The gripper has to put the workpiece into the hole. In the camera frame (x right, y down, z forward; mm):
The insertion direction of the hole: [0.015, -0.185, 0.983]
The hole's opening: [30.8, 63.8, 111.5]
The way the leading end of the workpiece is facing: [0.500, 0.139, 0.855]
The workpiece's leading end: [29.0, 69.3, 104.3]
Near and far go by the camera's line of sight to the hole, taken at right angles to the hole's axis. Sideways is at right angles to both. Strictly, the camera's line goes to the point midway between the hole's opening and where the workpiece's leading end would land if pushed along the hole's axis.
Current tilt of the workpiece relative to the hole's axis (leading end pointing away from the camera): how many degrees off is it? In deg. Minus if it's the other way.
28
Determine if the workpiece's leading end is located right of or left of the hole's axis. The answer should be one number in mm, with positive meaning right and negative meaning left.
-2.9
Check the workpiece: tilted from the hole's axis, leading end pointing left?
No
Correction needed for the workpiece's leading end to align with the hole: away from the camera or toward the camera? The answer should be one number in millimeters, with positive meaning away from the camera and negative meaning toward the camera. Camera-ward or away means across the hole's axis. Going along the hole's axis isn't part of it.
-3.3
